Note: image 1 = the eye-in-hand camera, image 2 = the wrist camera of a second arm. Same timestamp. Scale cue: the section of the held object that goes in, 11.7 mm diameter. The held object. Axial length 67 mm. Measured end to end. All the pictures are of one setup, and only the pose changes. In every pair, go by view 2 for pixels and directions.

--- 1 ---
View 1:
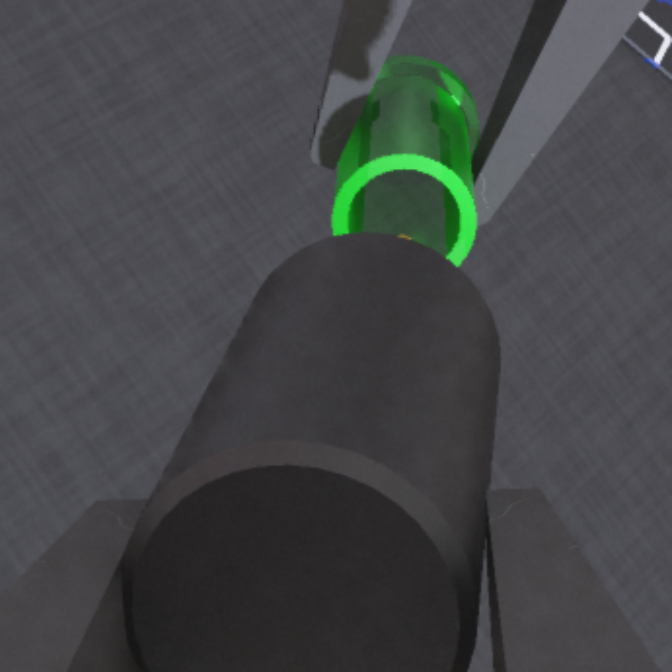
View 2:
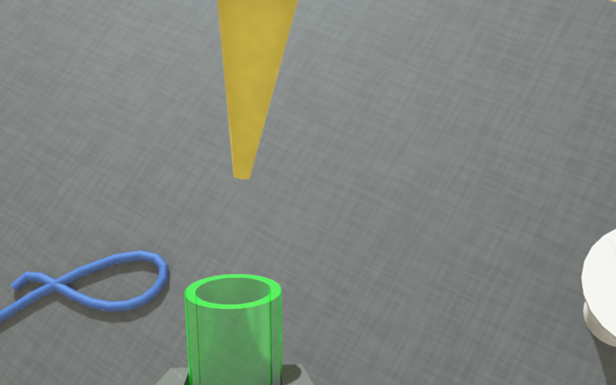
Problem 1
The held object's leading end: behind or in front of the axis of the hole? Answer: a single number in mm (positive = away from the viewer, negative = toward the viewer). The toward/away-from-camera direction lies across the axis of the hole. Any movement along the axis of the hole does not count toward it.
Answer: -5.0
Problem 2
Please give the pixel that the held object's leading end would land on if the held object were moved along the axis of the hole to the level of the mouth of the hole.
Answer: (245, 301)

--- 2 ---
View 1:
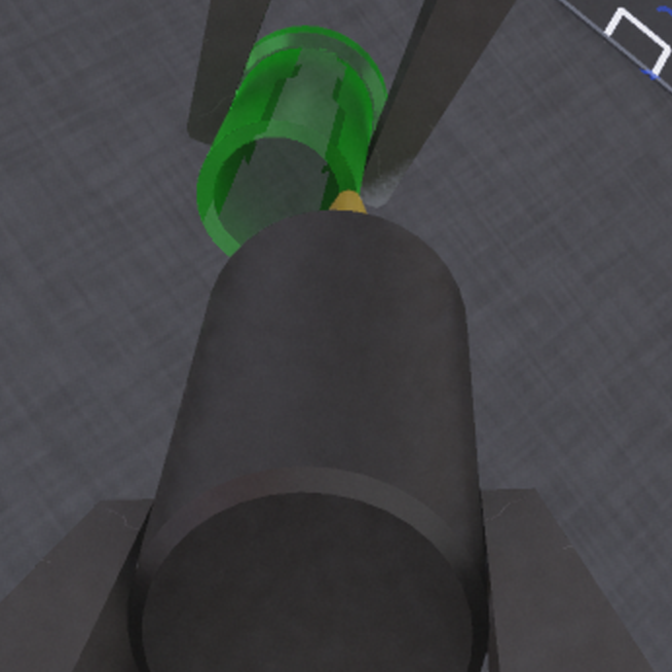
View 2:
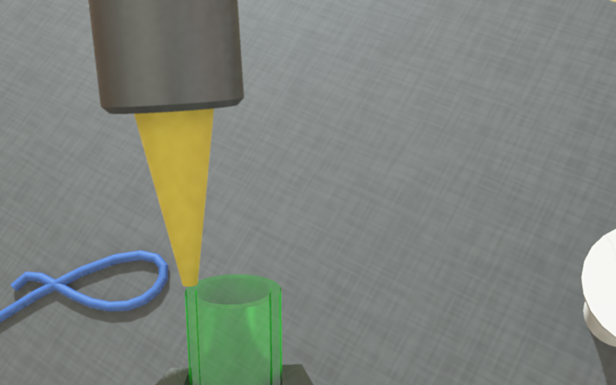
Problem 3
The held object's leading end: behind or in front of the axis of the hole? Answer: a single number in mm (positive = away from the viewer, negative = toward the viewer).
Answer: -2.3
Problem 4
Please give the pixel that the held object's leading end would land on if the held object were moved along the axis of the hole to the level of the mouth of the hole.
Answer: (190, 297)

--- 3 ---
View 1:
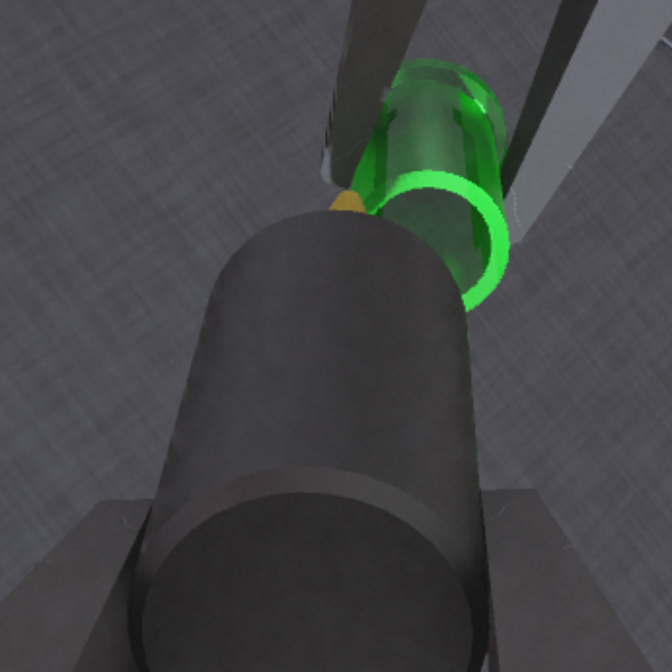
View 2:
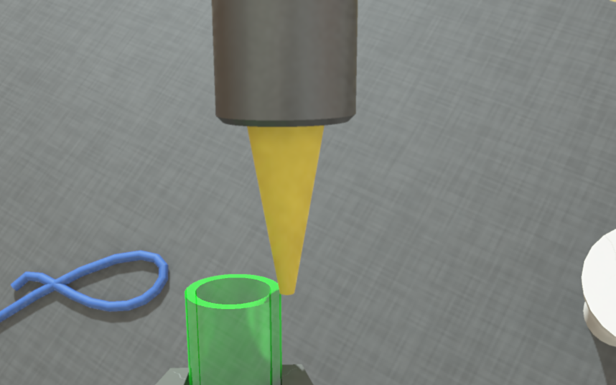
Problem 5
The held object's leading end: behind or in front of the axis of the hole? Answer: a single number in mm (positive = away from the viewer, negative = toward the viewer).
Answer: -1.9
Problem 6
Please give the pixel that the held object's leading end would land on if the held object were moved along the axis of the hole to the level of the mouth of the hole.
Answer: (287, 293)

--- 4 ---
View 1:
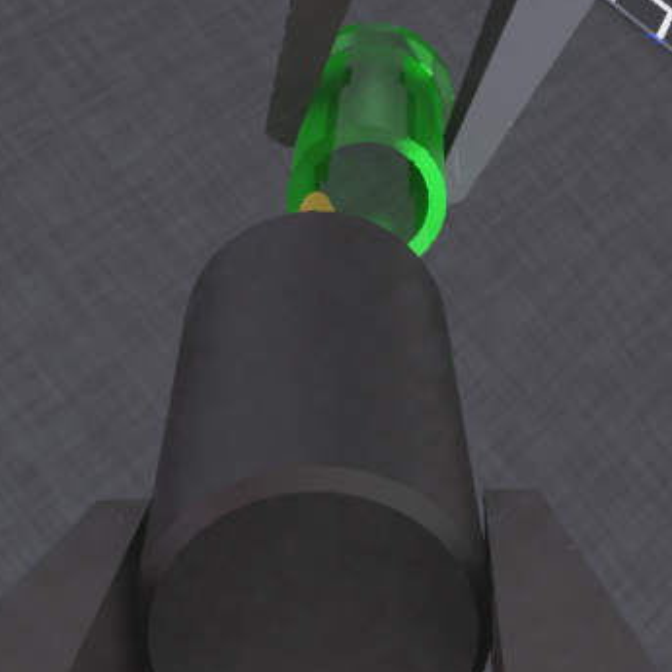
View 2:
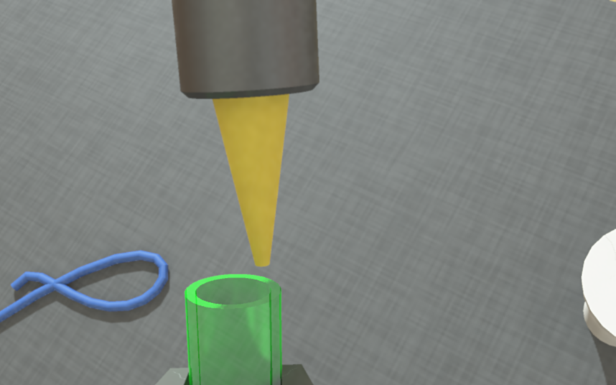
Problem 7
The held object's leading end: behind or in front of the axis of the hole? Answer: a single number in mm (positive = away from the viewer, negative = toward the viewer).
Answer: 0.1
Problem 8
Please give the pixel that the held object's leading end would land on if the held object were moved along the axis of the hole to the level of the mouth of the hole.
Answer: (262, 289)

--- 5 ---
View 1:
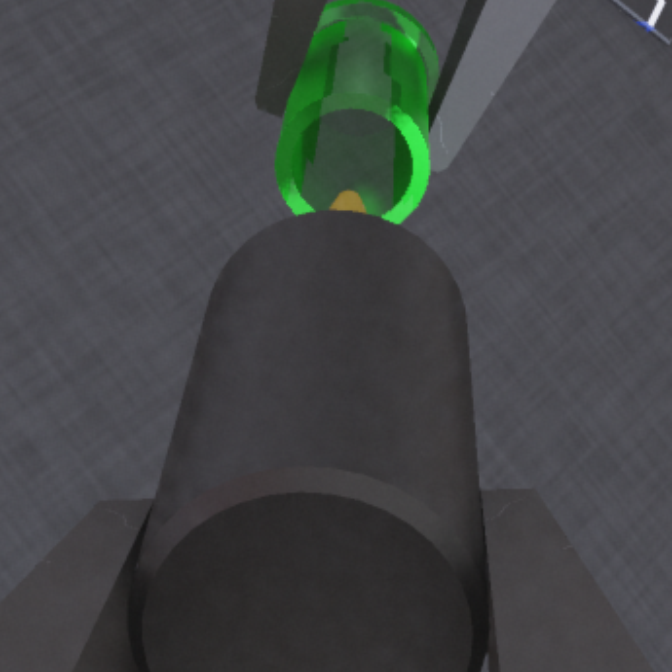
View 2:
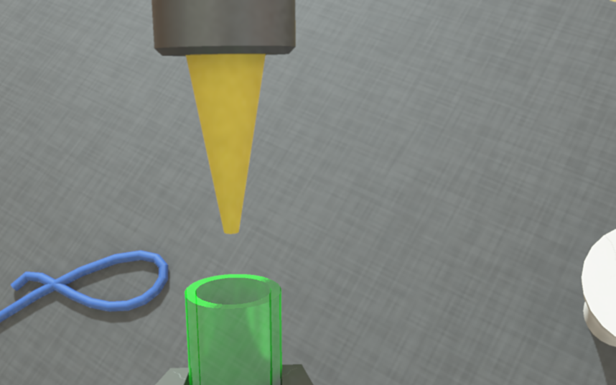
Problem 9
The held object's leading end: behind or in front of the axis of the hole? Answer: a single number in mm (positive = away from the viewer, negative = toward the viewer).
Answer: 0.0
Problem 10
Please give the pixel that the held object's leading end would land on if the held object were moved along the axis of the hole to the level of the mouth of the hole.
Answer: (233, 290)

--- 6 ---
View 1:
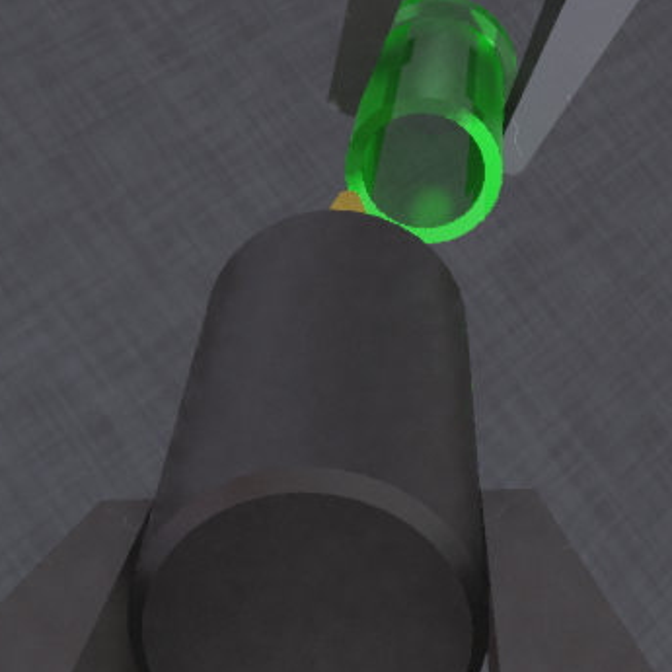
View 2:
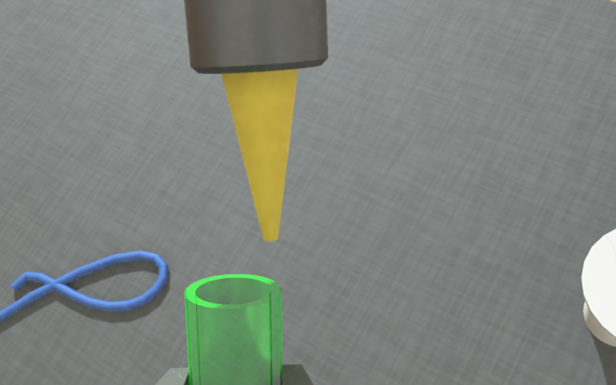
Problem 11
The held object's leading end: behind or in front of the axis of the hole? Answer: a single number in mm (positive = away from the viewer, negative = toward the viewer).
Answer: 2.3
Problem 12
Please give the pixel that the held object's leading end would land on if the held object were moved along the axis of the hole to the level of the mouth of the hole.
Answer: (271, 284)
